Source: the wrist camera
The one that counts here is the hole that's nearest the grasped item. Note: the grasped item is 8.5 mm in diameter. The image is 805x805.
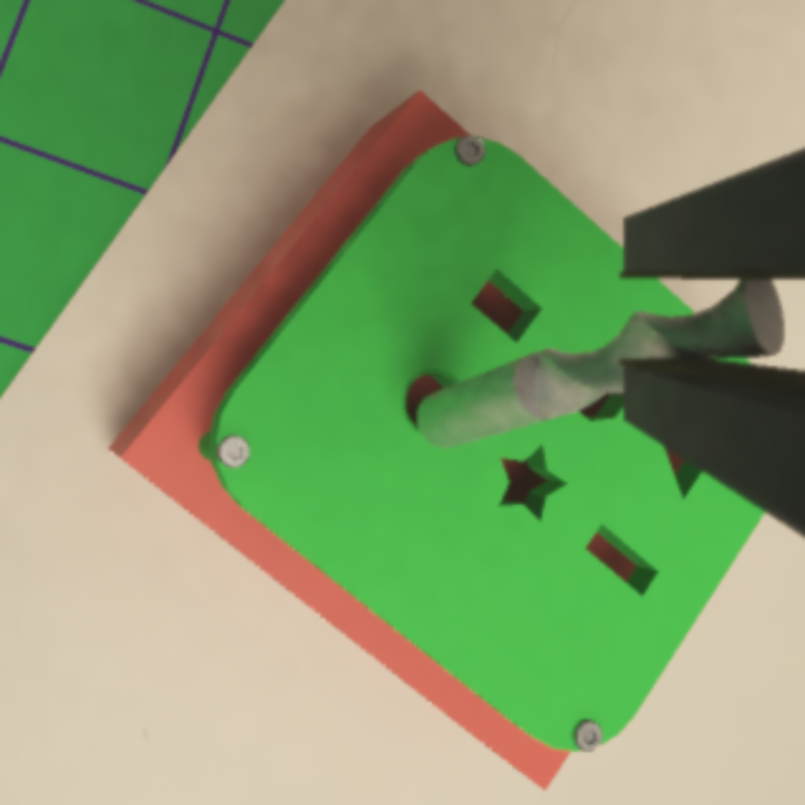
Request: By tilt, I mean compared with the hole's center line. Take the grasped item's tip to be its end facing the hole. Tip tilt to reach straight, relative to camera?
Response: 2° away from the camera.
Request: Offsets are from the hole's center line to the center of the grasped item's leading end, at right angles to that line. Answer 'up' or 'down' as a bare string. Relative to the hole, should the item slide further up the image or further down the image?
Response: up
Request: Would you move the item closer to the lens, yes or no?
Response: No
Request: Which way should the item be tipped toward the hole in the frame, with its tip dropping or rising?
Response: rising
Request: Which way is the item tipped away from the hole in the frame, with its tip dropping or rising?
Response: dropping
